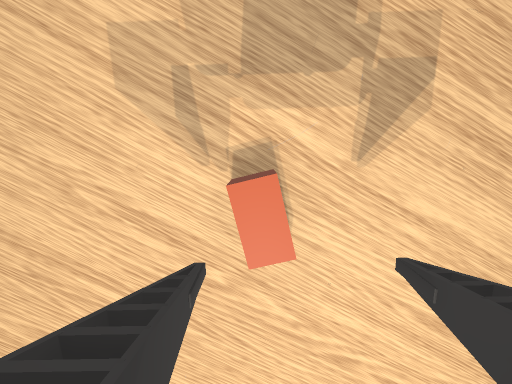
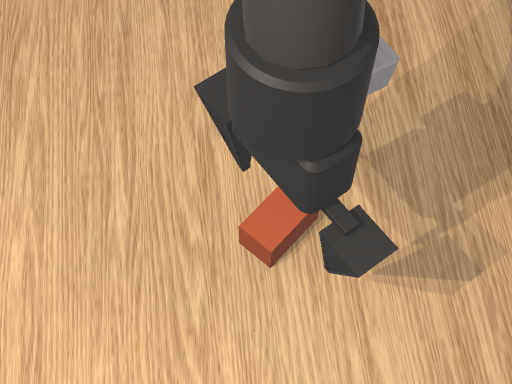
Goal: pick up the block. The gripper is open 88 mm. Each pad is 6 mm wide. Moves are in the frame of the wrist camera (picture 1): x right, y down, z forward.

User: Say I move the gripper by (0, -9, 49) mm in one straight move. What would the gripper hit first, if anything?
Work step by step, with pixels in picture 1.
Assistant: Path of the gripper's tip: (300, 266) to (286, 228)
Height above the table: 63 mm to 13 mm
Nothing is in the way.
Answer: Nothing

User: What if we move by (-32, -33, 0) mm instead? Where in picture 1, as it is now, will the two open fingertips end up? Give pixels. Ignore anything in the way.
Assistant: (138, 198) and (326, 193)

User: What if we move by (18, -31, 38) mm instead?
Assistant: (246, 198) and (385, 195)

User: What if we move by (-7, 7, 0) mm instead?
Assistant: (190, 283) and (379, 279)

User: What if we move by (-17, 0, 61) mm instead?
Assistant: (201, 240) and (320, 237)

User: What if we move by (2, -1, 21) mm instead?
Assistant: (218, 253) and (376, 249)
